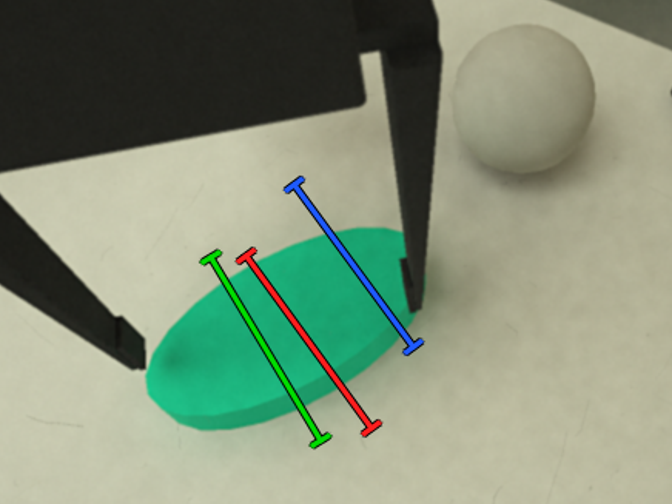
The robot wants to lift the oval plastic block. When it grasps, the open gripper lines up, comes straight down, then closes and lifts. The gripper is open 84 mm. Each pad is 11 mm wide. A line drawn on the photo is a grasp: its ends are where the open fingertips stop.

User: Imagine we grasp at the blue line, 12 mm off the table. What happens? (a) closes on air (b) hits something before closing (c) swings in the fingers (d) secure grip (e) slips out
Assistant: d
